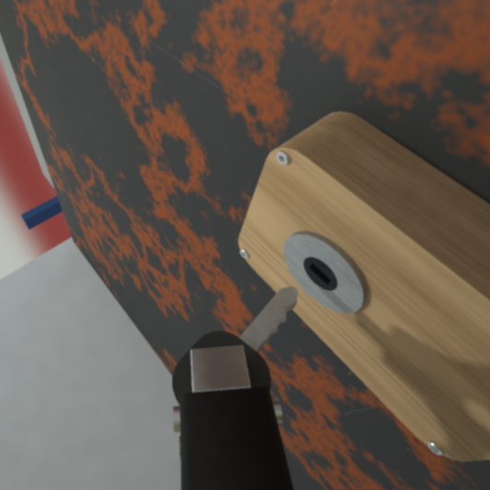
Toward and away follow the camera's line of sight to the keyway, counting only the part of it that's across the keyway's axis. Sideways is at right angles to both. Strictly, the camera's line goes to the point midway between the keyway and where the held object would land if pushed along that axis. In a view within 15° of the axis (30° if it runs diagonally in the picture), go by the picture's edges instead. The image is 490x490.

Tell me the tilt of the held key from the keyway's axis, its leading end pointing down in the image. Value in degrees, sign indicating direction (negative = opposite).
-6
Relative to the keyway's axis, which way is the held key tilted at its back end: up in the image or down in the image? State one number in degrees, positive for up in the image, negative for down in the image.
-6
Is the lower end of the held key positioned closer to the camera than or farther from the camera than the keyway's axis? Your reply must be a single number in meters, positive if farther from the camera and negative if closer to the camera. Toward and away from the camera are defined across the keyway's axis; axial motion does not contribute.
0.0049
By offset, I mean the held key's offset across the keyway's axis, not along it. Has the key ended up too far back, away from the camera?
Yes
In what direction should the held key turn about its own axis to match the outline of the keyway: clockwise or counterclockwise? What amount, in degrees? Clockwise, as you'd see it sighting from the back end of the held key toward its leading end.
17° clockwise
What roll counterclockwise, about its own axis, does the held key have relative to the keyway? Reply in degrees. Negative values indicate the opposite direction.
17
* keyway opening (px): (319, 273)
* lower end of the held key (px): (294, 290)
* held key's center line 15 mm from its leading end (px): (267, 323)
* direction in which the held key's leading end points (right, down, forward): [0.69, -0.53, 0.49]
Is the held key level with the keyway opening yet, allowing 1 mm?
no
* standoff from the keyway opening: 0.0082 m
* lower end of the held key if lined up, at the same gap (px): (303, 288)
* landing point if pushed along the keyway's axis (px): (310, 275)
